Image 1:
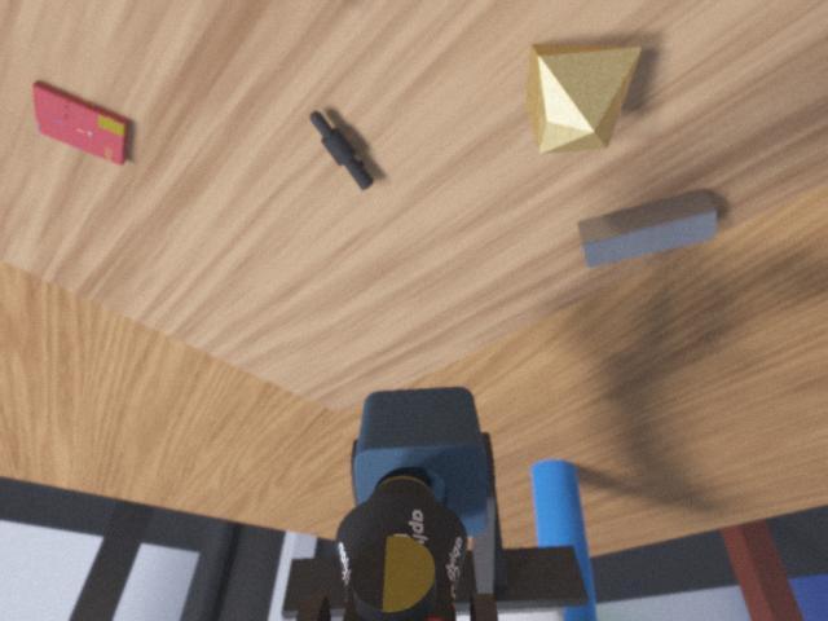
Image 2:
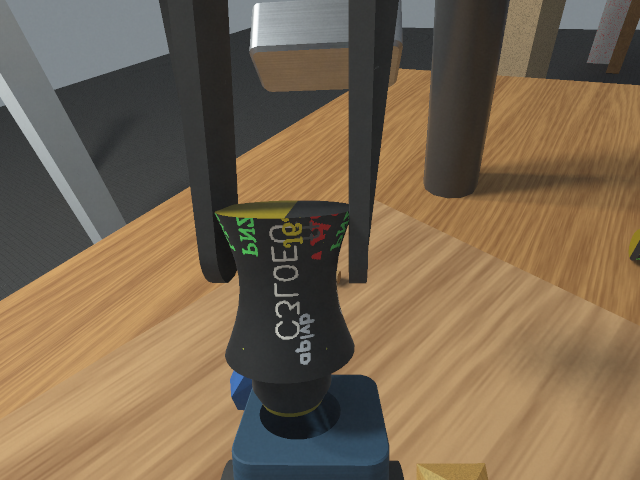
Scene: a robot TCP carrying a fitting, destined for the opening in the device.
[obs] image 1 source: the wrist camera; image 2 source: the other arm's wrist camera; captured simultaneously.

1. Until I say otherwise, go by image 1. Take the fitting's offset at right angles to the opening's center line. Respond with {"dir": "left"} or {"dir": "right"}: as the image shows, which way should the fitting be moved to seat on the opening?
{"dir": "right"}
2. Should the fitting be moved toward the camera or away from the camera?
away from the camera
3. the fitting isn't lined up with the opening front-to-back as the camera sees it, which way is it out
forward, toward the camera
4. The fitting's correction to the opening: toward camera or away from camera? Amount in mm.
Away from camera, 1 mm.
